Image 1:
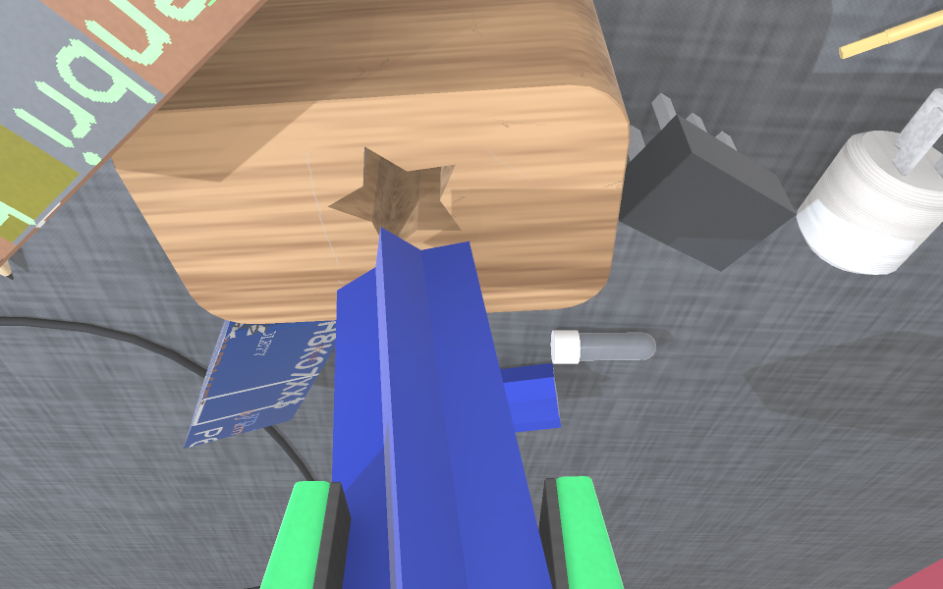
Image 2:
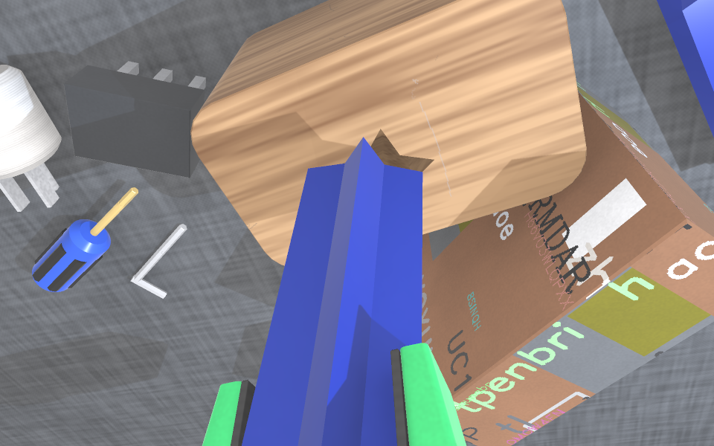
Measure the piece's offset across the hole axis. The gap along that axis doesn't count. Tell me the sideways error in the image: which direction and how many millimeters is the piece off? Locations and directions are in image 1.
Right, 3.4 mm
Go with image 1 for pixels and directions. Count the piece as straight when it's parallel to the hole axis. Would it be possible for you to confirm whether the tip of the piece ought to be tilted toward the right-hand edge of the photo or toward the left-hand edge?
It ought to be tilted toward the right-hand edge.
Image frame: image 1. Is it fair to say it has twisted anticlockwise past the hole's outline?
No
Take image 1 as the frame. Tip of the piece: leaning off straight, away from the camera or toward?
Away
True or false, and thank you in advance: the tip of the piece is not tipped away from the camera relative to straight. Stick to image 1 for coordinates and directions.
False
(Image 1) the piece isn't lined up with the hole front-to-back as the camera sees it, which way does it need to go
forward, toward the camera
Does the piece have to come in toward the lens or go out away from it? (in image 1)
in
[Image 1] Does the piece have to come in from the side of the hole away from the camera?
Yes
